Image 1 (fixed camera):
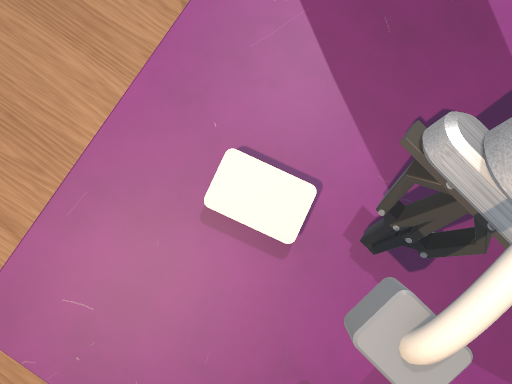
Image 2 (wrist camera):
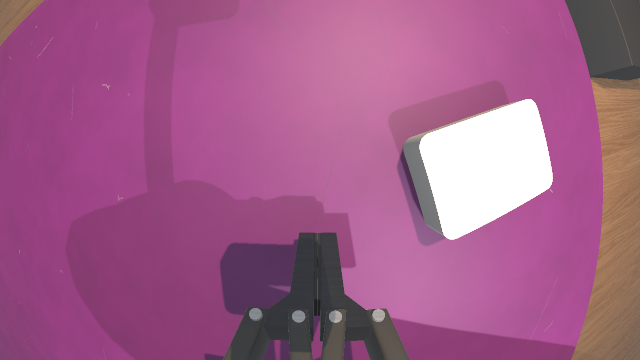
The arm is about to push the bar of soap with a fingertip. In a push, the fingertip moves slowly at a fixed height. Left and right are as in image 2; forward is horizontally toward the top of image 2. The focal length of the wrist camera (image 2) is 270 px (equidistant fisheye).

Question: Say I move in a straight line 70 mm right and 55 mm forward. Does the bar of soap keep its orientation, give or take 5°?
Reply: No.
